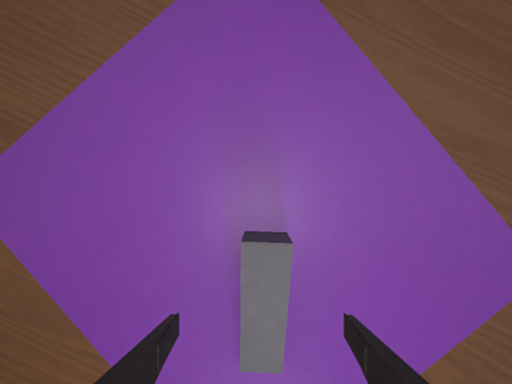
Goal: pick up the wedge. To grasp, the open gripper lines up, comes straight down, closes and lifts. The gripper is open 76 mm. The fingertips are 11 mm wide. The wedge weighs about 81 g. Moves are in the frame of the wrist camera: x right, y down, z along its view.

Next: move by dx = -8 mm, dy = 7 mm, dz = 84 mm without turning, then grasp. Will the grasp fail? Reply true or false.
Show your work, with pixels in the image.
Open fingertips: [197, 282] and [298, 282]
Their height above the table: 13 mm
Way in: clear.
The fingers overlap it by 20 mm from their tips.
Width at the pads: 33 mm
Once gripped, the pads press on it head-on.
Weight: about 81 g
Center of mass: [264, 287], 4 mm horizontally from the middle of where it's gripped
The pads can hold that.
Answer: false

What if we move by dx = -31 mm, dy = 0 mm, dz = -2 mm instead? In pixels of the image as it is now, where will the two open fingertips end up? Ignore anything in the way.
[112, 325] and [277, 325]

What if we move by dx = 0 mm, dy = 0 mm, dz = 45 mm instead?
[198, 291] and [321, 291]

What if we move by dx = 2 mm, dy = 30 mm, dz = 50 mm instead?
[203, 335] and [323, 335]

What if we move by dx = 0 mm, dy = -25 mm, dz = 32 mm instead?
[194, 254] and [326, 254]
